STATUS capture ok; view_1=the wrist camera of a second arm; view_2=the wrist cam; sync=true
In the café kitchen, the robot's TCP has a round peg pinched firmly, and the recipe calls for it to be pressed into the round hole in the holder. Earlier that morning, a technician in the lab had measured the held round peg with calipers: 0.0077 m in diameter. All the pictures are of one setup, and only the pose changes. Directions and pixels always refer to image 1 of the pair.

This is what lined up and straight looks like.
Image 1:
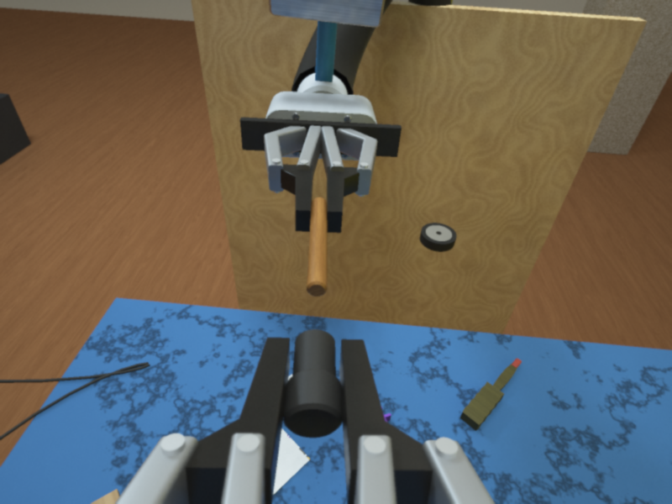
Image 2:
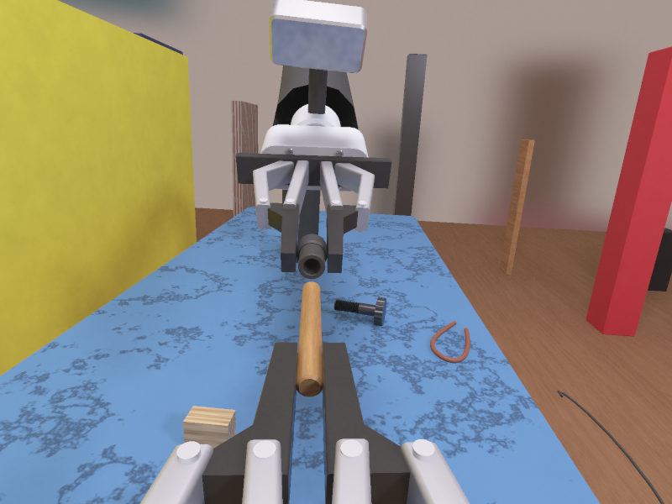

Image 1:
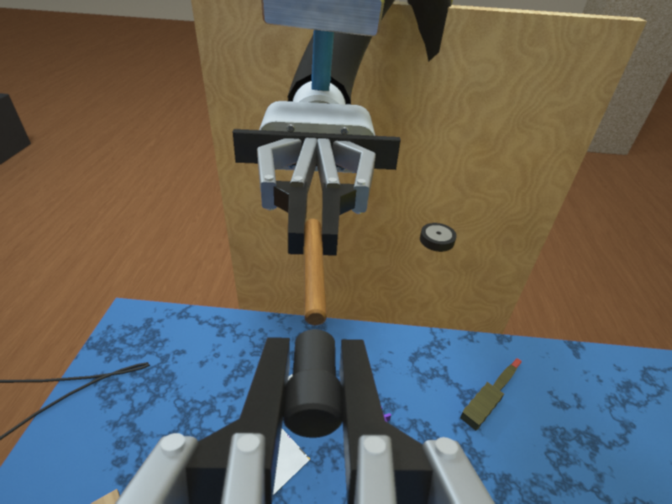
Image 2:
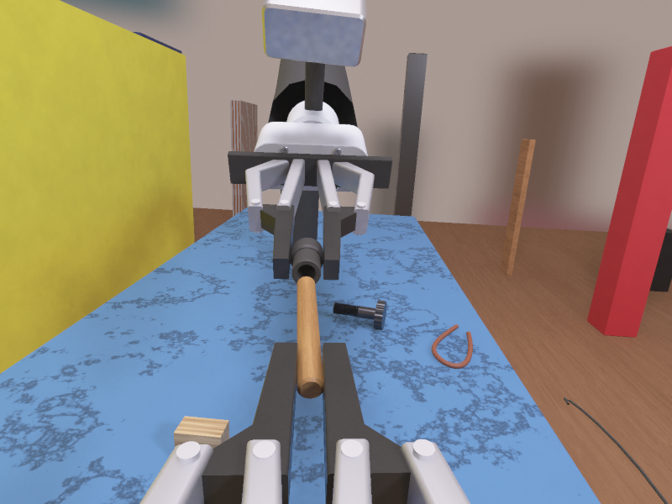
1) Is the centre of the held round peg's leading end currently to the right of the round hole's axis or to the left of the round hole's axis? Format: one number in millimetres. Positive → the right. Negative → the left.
-0.1

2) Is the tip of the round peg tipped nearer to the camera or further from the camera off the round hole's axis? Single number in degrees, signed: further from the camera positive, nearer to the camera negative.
-3

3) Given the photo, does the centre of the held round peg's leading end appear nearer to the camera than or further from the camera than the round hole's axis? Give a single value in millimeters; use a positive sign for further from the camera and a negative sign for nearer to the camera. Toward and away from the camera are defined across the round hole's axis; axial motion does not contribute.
0.1

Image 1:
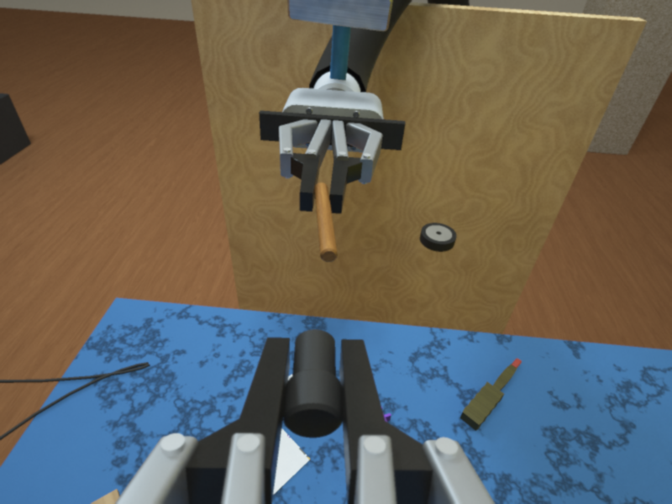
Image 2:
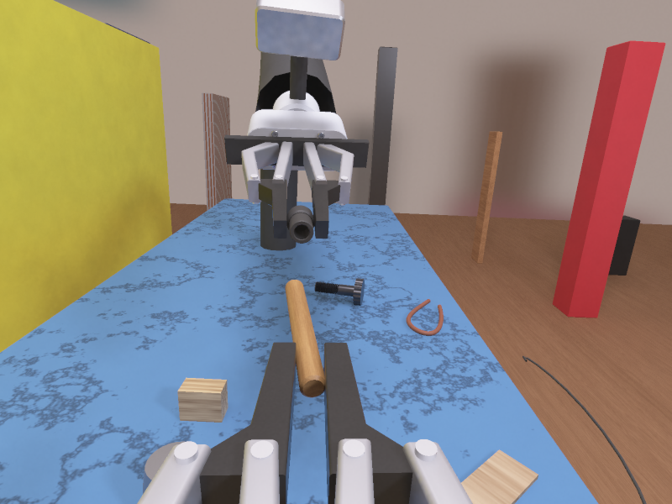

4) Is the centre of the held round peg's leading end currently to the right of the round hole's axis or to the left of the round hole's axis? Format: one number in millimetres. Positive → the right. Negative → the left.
4.8

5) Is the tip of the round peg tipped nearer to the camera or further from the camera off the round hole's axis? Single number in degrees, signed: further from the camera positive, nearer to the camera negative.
-1

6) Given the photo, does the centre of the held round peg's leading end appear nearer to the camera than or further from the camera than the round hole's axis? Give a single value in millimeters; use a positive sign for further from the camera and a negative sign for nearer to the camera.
6.6
